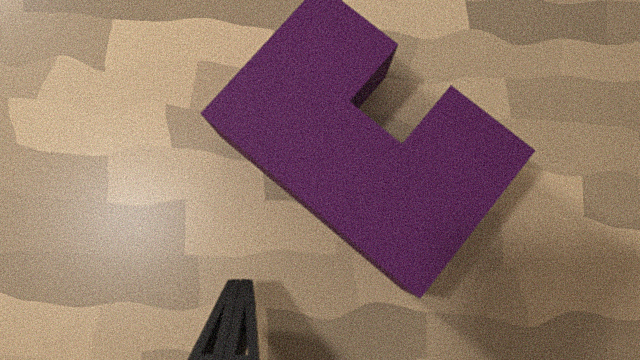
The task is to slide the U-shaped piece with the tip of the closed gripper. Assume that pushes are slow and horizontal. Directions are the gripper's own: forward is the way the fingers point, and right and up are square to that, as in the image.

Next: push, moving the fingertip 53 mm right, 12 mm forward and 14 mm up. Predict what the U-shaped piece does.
It slides, and turns counterclockwise by about 25° (seen from above).

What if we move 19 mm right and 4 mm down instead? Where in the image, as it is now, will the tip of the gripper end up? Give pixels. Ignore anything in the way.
[313, 304]

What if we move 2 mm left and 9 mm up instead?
[232, 271]
